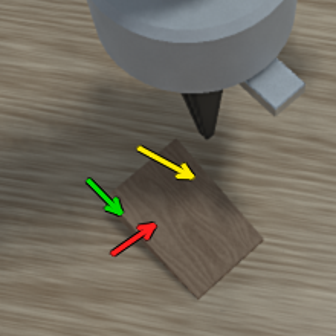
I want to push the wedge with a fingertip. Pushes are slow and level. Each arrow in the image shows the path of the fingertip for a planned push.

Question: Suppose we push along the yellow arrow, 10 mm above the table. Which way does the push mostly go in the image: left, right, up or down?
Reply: right

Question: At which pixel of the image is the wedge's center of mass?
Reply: (176, 211)

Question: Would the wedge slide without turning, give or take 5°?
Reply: No
